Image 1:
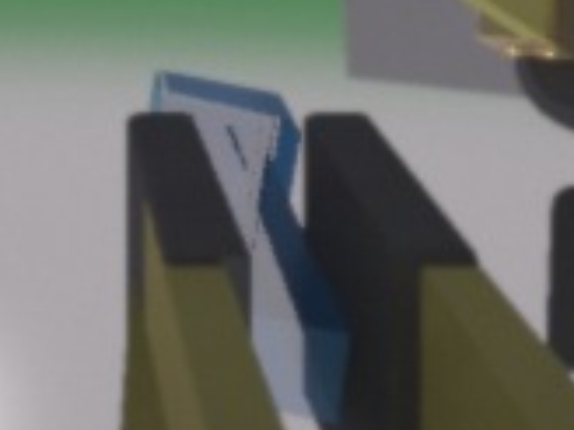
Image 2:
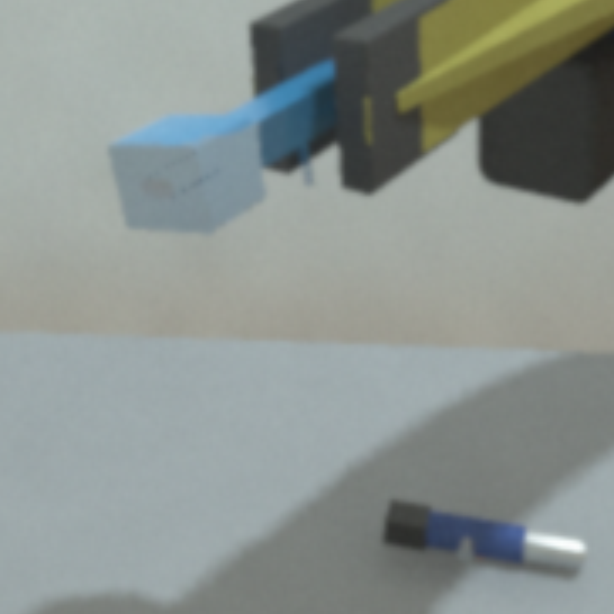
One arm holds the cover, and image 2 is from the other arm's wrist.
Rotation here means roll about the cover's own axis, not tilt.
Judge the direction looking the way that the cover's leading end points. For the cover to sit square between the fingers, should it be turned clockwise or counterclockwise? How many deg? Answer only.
Counterclockwise, 10°
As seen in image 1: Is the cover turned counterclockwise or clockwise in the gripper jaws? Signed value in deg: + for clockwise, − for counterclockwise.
10
